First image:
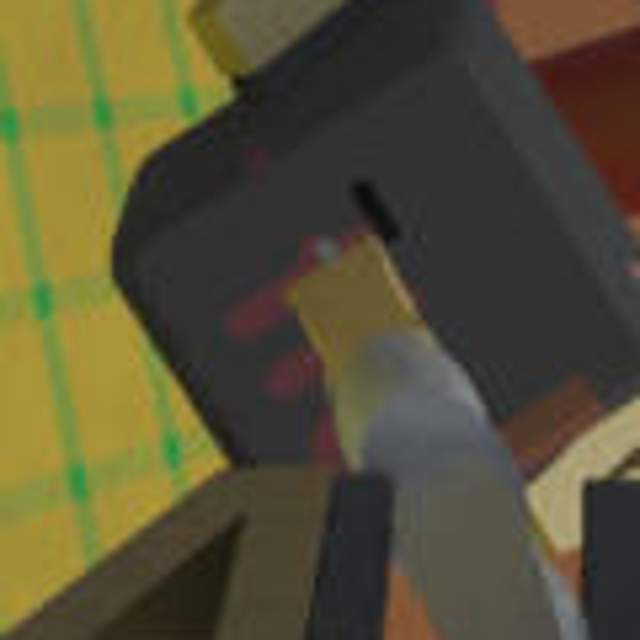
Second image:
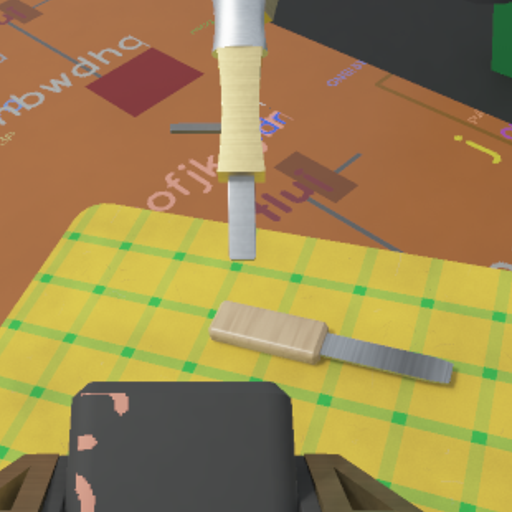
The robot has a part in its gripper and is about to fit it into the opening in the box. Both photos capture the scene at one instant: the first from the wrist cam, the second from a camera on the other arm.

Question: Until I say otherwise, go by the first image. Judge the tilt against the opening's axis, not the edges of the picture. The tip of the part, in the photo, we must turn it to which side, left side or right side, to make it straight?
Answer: right
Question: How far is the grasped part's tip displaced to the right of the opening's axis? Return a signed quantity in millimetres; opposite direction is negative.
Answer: -2.0
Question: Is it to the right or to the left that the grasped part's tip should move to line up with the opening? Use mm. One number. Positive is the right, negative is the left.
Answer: +2.0
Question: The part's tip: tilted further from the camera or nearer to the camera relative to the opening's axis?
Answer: Further
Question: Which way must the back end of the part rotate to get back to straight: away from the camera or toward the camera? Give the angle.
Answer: Away from the camera, 5.8°
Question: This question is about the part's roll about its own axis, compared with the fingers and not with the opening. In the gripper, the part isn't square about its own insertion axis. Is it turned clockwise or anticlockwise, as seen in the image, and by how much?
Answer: anticlockwise, 30.3°
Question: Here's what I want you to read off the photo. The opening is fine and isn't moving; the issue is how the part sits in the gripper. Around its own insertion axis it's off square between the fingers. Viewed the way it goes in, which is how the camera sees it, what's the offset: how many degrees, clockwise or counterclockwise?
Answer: 30.3 degrees counterclockwise
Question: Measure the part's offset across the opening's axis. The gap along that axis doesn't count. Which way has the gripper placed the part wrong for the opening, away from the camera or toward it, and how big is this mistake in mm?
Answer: Toward the camera, 2.3 mm.
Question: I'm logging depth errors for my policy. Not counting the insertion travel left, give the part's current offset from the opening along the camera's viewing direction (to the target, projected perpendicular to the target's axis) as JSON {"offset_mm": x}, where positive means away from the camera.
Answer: {"offset_mm": -2.3}
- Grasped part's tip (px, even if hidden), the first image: [338, 271]
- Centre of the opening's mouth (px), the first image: [374, 211]
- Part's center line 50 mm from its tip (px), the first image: [465, 539]
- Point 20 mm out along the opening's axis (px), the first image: [370, 315]
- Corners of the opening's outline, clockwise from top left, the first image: [346, 188], [365, 175], [402, 234], [383, 247]
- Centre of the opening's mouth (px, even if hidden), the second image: [225, 399]
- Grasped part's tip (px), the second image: [242, 260]
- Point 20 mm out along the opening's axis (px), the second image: [221, 258]
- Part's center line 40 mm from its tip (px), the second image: [239, 18]
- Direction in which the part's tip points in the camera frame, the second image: [-0.01, 0.91, -0.41]
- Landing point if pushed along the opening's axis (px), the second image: [248, 400]
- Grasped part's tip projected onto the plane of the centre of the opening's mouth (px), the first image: [345, 172]
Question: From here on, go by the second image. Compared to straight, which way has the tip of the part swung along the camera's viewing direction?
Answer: Away from the camera
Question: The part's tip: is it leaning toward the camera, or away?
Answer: away
